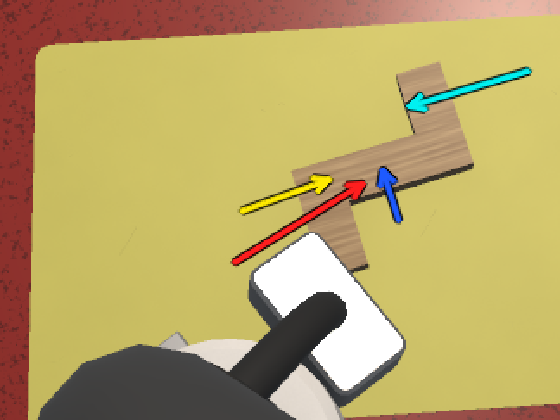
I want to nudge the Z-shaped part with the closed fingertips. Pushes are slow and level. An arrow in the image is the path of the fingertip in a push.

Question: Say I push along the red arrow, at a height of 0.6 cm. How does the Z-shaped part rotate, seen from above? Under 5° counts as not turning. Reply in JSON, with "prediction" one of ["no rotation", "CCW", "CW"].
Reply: {"prediction": "no rotation"}
